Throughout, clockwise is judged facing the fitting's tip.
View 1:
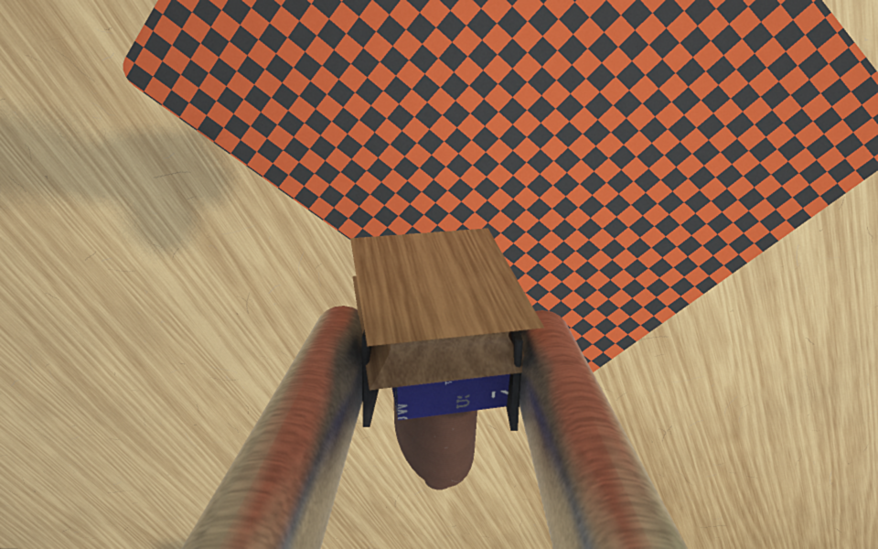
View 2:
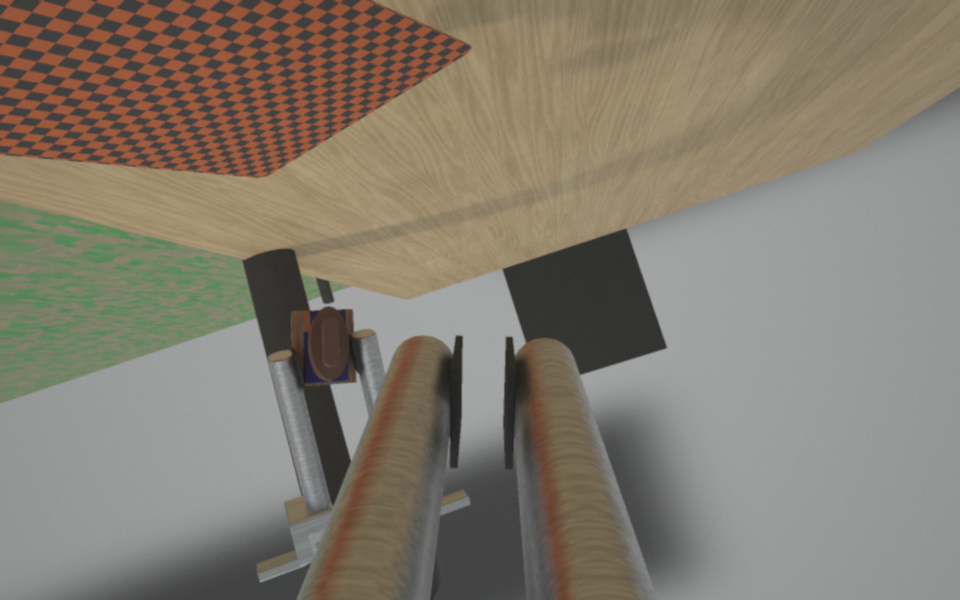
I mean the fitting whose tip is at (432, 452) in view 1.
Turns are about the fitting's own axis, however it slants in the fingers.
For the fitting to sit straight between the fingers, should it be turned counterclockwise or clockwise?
counterclockwise
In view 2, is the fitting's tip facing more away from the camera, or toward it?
toward
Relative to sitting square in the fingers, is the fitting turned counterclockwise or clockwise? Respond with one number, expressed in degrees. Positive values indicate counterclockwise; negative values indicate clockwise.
-12
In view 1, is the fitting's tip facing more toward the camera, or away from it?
away
